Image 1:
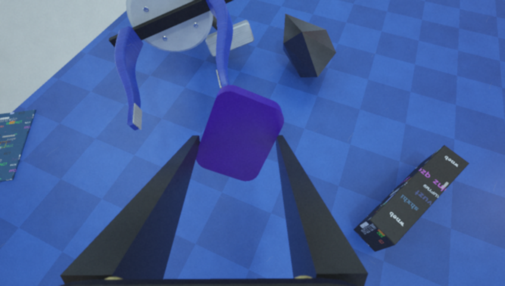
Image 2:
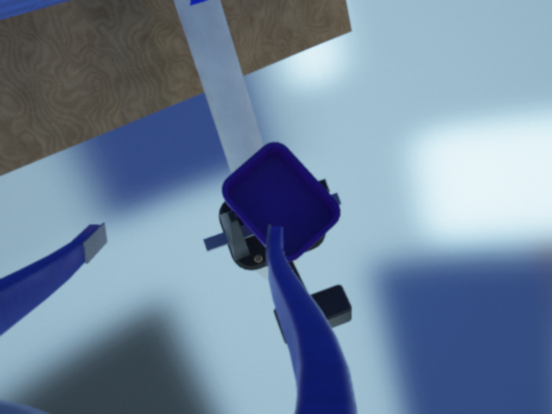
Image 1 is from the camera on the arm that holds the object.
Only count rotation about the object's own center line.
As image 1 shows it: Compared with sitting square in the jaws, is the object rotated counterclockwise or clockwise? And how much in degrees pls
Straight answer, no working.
clockwise, 22°
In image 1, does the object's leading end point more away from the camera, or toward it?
away
